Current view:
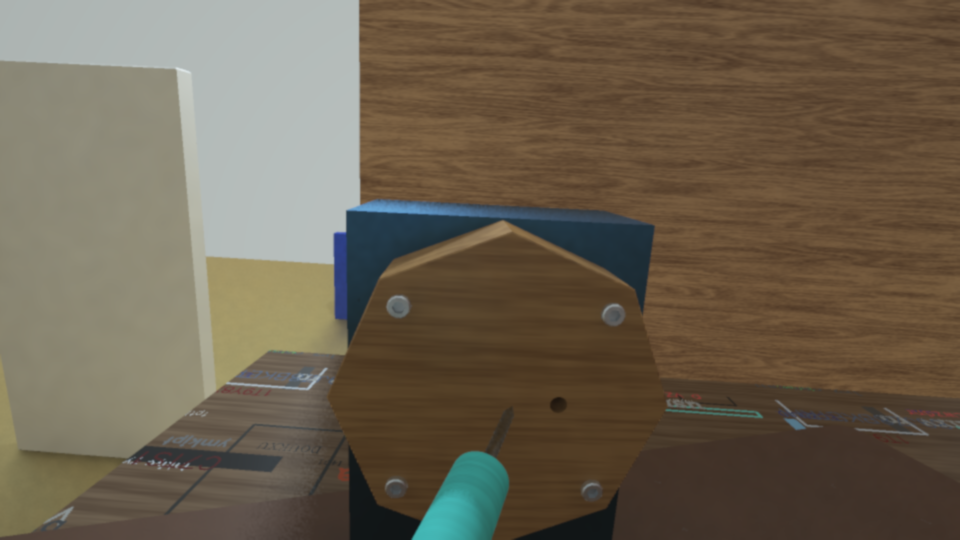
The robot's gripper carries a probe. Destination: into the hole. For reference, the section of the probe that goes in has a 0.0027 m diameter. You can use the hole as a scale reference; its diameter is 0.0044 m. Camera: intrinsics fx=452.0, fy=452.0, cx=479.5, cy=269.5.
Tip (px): [512, 406]
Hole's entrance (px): [558, 404]
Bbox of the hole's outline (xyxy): [549, 397, 567, 412]
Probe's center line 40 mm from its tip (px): [459, 525]
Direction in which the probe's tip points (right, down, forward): [0.28, -0.20, 0.94]
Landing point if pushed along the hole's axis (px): [511, 403]

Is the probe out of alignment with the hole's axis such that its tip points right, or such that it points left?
Right

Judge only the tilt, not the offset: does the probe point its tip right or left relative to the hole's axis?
Right

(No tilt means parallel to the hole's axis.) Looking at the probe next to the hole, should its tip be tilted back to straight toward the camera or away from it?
Its tip should be tilted back toward the camera.

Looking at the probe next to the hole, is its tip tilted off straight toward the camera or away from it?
Its tip is tilted off away from the camera.

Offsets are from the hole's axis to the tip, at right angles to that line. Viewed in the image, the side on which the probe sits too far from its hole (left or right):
Left

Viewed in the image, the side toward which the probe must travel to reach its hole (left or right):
Right

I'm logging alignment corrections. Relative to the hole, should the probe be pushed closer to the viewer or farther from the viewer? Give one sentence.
It should be pushed farther from the viewer.

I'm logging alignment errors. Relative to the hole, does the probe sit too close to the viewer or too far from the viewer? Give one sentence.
It sits too close to the viewer.
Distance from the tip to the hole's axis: 12 mm
